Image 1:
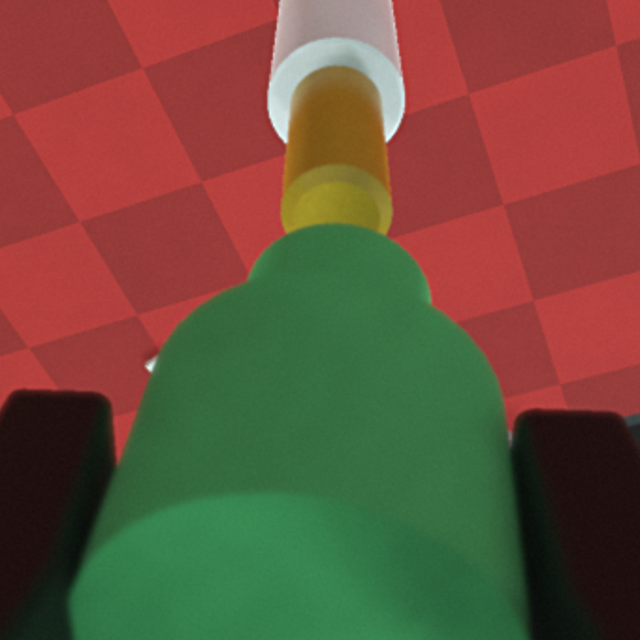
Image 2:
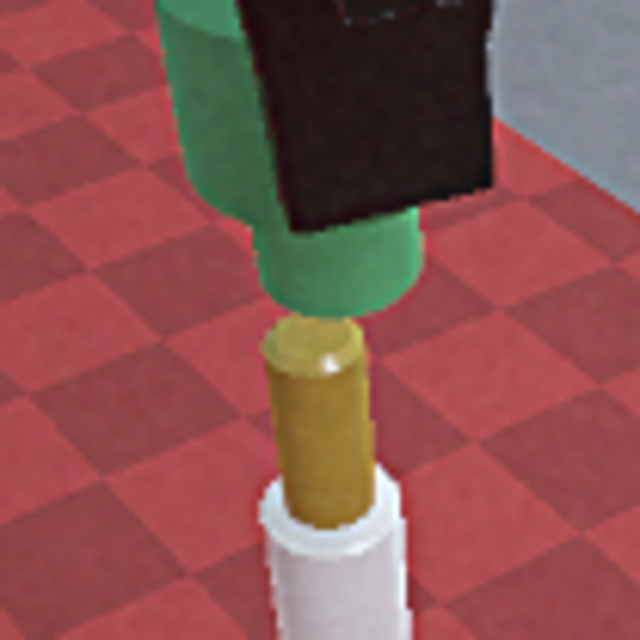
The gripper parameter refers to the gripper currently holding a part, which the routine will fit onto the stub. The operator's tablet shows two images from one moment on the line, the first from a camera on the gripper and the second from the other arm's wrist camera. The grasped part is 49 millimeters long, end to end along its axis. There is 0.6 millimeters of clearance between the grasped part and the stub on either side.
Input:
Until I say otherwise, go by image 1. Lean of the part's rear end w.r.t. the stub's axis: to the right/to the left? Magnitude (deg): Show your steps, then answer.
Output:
Leading end at [337, 302]
30 mm back along its center line: [315, 484]
If it were straight, that would be at [338, 494]
The difference has a component of 22.9 px to the left
At about 10.88 px/mm, that's 22.9 / 10.88 = 2.1 mm
Its rear end leans asin(2.1 / 30) = 4° that way, so its leading end points to the right
So: Left, 4°
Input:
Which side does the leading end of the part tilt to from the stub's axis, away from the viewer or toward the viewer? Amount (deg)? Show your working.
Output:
Leading end at [337, 302]
30 mm back along its center line: [315, 484]
If it were straight, that would be at [338, 494]
The difference has a component of 9.1 px toward the viewer
At about 7.75 px/mm, that's 9.1 / 7.75 = 1.2 mm
Its rear end leans asin(1.2 / 30) = 2° that way, so its leading end points away from the viewer
So: Away, 2°
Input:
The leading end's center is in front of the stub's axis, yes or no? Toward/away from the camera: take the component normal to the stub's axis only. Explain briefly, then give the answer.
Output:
Image 1: leading end at [337, 302], stub at [336, 219]
Image 2: leading end at [339, 263], stub at [312, 333]
Let g be the gap along the axis, d the offset away from image 1's camera, and s the offset to the right in image 1
s ≈ 0.1 mm
In image 1 it looks 9.6 mm out along the axis: 0.52 g + 0.85 d = 9.6
In image 2 it looks 8.9 mm out along the axis: 0.76 g + 0.13 d + 0.63 s = 8.9
Solving: g = 10.8 mm, d = 4.7 mm
So: No
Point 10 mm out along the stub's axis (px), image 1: [336, 265]
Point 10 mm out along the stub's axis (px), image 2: [306, 277]
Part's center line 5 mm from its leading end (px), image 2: [336, 236]
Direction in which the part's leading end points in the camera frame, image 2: [0.05, 0.58, 0.82]
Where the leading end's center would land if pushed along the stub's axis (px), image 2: [345, 325]
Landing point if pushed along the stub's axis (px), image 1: [337, 251]
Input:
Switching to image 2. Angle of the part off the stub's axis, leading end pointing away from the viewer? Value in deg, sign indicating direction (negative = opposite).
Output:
4
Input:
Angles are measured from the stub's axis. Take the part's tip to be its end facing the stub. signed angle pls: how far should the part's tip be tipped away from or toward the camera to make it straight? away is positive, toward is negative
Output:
-4°
